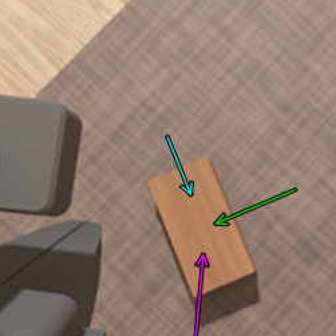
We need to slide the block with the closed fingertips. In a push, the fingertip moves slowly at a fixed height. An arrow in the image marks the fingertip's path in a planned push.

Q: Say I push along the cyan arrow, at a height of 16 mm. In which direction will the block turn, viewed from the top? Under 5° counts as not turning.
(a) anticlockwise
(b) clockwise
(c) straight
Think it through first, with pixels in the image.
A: The push goes from (167, 136) to (190, 194).
In the image, it goes mostly down.
The center of mass is at (203, 226).
The push's line passes through the center of mass.
Pushing down, through the center of mass, slides it with almost no turn.
Answer: c
